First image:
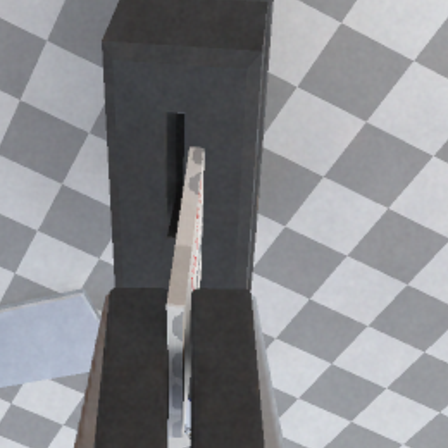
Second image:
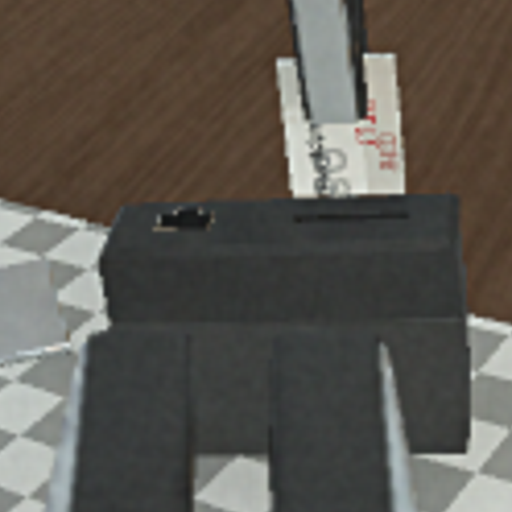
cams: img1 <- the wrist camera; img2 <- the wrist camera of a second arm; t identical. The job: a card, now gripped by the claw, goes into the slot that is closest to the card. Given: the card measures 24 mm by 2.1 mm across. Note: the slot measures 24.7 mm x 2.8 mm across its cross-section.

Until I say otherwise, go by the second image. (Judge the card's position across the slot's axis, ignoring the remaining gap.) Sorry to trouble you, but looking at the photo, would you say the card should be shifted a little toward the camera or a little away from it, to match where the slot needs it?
away

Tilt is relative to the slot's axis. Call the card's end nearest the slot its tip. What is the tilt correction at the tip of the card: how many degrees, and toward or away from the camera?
2° toward the camera
